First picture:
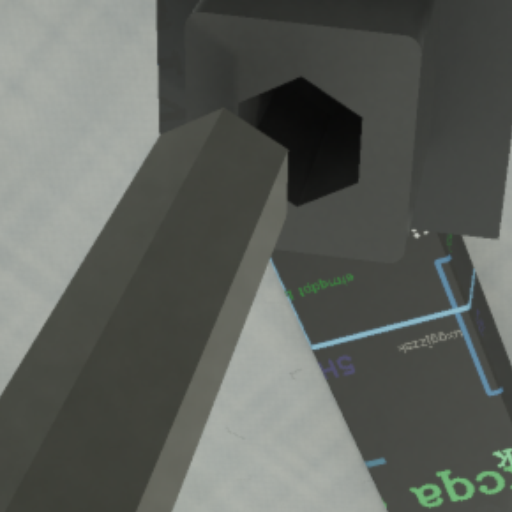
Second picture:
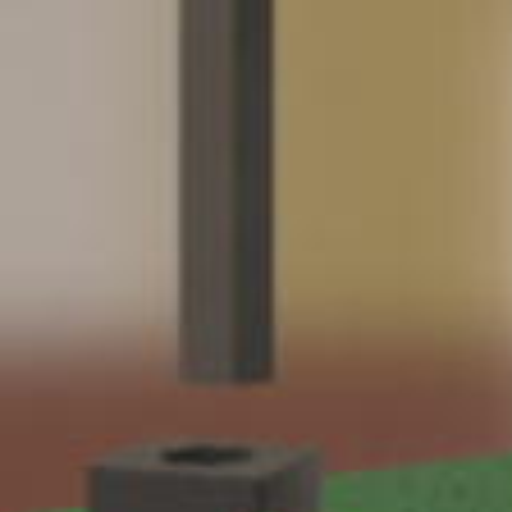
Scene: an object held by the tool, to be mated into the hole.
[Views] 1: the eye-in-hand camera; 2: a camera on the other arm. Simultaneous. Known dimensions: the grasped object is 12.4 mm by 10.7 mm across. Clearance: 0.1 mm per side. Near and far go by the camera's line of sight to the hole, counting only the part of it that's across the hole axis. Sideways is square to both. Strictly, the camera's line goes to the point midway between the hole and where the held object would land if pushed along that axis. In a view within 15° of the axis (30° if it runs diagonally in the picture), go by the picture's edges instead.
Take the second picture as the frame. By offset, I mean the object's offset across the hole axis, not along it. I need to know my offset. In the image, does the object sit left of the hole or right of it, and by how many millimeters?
Right of it, 2.1 mm

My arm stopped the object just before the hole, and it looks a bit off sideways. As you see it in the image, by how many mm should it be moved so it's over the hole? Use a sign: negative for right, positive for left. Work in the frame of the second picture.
+2.1 mm

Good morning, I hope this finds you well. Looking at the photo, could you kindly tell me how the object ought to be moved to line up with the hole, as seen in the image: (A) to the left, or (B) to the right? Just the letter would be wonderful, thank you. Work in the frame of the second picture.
A

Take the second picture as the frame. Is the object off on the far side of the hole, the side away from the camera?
Yes
